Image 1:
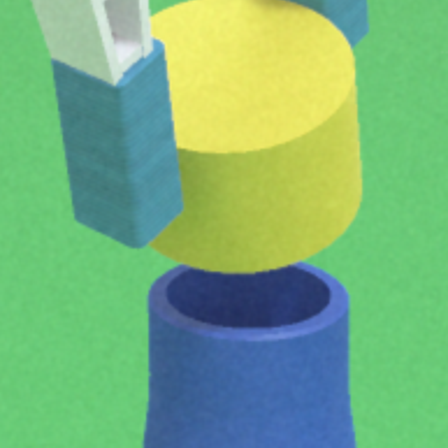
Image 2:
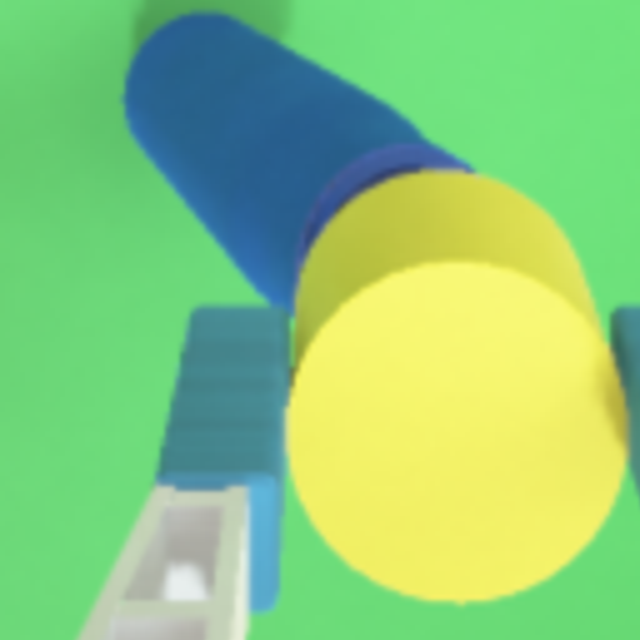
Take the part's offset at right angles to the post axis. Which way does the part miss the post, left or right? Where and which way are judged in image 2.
left
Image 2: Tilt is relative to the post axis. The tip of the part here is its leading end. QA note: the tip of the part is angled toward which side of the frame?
Right
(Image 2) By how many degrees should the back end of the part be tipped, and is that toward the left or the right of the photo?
18°, toward the right.
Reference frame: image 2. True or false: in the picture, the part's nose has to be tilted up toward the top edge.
False
